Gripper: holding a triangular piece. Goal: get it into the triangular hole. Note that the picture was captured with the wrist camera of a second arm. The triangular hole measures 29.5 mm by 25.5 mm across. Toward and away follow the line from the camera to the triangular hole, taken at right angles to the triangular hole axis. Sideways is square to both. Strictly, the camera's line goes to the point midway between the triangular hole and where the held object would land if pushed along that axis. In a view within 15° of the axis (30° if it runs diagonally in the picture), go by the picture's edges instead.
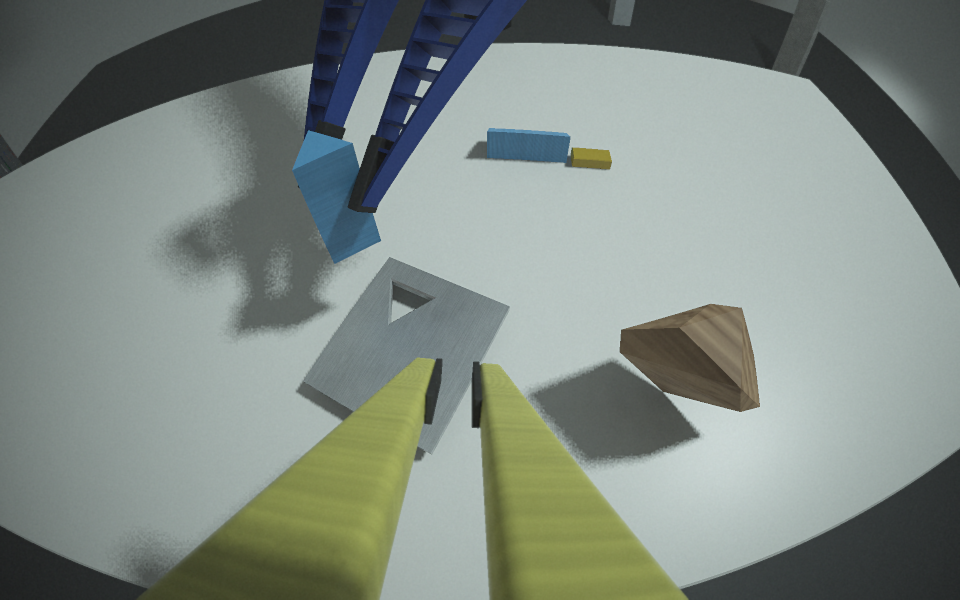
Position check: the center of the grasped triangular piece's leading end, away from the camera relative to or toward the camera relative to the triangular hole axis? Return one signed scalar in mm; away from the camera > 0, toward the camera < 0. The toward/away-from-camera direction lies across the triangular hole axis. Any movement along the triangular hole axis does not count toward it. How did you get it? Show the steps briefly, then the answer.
Tip at [352, 242], triangular hole at [404, 299]
Gap along the axis ≈ 43.1 mm
Pushed straight in, it lands at [370, 286]
Its miss has a component of 24.3 px away from the camera
Scale that way ≈ 1.36 px/mm
Offset = 24.3 / 1.36 = 17.9 mm
=> 17.9
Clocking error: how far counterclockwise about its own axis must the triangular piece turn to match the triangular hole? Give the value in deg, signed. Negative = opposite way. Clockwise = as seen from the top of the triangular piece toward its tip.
2
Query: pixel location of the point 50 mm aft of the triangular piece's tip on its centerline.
[326, 173]
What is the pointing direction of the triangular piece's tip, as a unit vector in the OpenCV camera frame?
[0.00, 0.52, 0.86]
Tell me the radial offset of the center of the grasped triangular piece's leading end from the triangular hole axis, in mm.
24.5 mm
